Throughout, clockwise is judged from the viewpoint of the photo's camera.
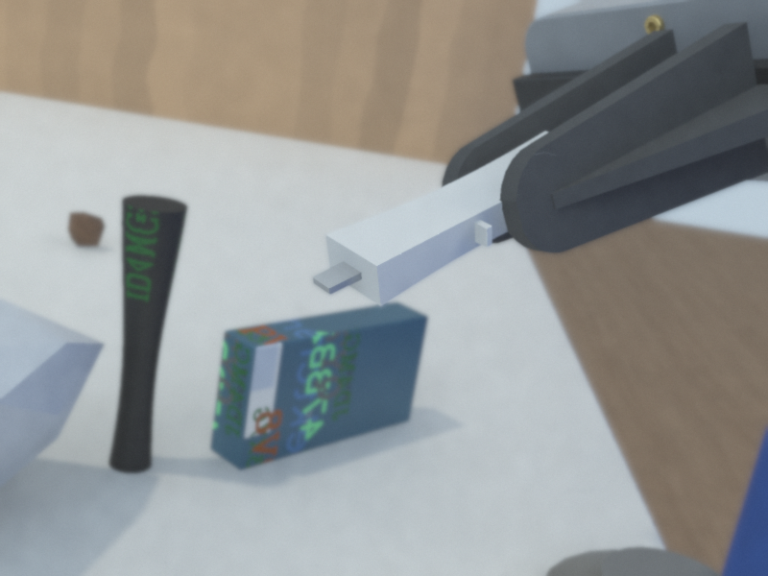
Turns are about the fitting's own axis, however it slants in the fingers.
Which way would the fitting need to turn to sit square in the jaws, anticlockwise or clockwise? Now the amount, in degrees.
18° anticlockwise
